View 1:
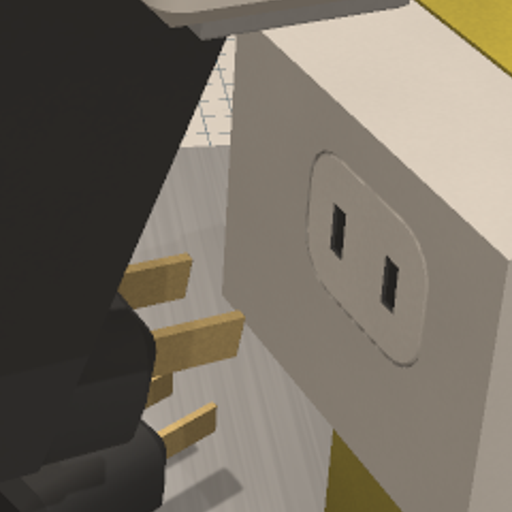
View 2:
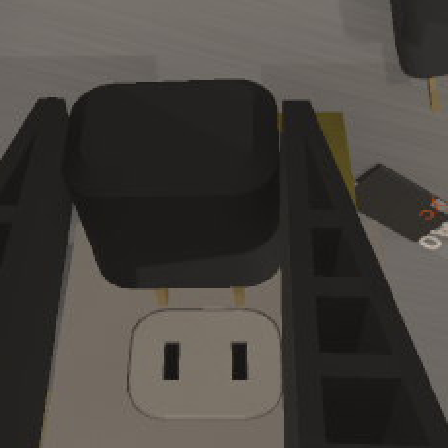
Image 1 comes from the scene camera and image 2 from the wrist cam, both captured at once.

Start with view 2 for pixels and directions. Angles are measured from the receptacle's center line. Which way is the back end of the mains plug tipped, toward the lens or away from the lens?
Toward the lens
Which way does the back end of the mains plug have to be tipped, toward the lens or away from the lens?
Away from the lens
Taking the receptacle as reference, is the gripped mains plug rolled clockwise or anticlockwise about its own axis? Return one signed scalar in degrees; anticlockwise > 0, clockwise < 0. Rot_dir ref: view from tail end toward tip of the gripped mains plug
-2
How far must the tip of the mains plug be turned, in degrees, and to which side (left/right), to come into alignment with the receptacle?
4 degrees, left
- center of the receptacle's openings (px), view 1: (363,257)
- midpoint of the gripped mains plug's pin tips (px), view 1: (213,303)
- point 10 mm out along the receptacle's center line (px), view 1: (298,277)
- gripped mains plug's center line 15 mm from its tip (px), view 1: (112,326)
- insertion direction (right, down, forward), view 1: [0.90, -0.22, 0.38]
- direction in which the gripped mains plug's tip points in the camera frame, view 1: [0.86, -0.12, 0.50]
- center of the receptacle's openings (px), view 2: (205,360)
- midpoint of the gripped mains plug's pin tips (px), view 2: (202,289)
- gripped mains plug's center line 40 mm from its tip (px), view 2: (173,150)
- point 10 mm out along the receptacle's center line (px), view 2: (204,330)
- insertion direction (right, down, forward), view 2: [0.03, 0.73, 0.68]
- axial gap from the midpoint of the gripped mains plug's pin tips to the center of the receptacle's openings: 22.7 mm
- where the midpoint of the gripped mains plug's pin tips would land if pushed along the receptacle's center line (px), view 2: (205,360)
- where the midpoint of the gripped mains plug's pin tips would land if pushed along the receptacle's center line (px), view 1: (363,257)
